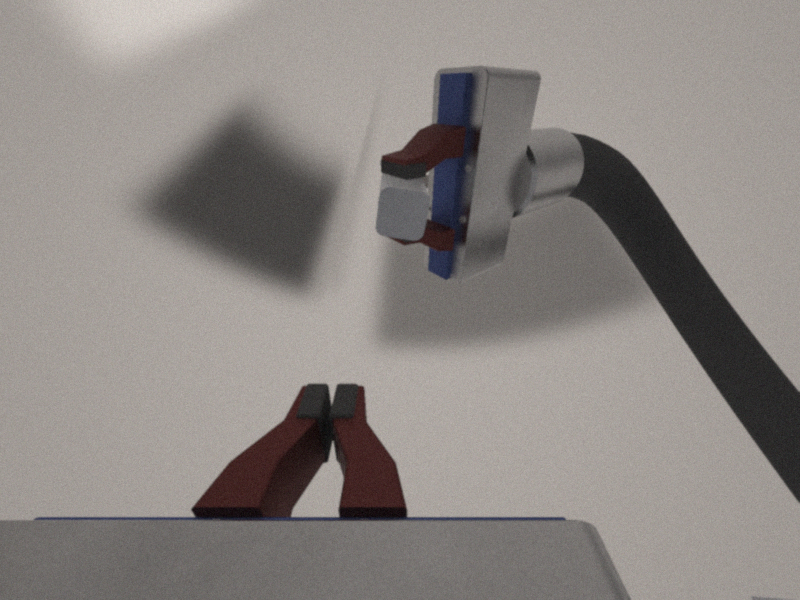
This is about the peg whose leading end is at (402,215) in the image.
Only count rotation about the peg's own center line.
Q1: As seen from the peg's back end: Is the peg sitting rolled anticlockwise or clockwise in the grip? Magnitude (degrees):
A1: 9° anticlockwise
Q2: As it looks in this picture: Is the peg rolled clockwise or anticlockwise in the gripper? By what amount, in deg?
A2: 9° clockwise
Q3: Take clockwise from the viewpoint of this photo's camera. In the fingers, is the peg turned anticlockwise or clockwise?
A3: clockwise
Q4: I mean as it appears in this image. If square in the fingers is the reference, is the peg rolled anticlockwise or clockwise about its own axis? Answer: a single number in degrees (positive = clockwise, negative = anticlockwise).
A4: +9
